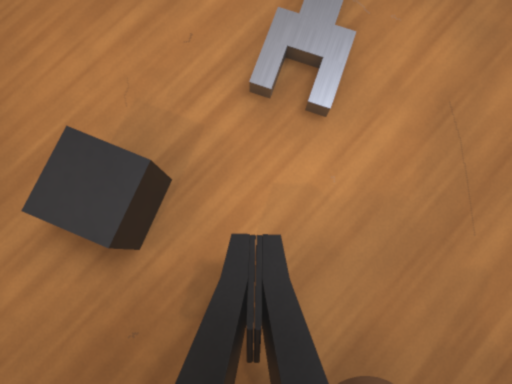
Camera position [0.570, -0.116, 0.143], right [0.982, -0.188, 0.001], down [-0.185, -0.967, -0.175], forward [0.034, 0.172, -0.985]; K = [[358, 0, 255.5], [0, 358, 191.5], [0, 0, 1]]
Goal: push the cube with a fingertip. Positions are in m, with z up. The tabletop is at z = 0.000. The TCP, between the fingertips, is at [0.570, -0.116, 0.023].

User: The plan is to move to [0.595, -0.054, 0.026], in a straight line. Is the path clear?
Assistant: Yes

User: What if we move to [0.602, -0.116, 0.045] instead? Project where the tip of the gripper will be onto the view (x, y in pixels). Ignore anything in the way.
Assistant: [372, 232]

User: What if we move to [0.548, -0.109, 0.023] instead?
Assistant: [186, 248]
